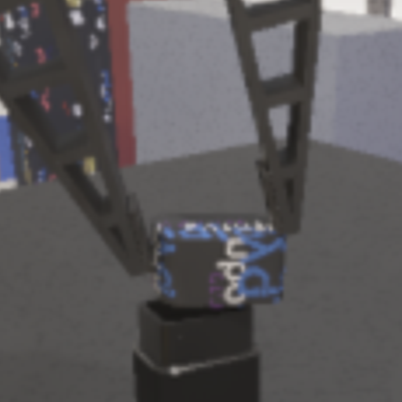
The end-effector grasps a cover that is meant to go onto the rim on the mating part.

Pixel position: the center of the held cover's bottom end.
[216, 290]
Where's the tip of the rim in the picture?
[195, 305]
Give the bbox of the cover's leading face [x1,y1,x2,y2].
[147, 274, 287, 308]
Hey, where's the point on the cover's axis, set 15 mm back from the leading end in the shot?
[218, 232]
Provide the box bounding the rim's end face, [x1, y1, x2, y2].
[134, 286, 256, 326]
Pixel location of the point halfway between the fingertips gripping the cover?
[213, 245]
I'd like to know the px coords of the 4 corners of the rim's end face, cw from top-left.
[134, 301], [224, 286], [256, 308], [162, 326]
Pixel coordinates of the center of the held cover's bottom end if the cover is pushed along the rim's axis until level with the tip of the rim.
[216, 300]
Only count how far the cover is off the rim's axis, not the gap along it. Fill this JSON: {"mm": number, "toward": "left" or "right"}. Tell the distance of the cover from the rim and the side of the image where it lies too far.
{"mm": 5.5, "toward": "right"}
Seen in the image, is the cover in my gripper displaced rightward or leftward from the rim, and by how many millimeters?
Rightward, 5.5 mm
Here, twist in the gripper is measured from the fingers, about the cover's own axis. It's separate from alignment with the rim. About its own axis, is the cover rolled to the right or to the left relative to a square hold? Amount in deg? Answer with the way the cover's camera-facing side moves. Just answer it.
right, 11°
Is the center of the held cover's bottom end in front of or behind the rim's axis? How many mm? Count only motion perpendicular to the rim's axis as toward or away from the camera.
Hard to tell from this view: somewhere between 1.0 mm in front and 10.0 mm behind. A closer look or another angle would help.
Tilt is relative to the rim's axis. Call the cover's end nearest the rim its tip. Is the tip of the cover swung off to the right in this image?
No.
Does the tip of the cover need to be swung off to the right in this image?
Yes.
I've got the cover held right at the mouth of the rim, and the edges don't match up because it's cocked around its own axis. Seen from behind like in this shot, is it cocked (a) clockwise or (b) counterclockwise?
a
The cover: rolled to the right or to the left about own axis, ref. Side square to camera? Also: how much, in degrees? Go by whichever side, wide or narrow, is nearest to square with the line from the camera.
right, 15°
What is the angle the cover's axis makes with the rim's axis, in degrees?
4°
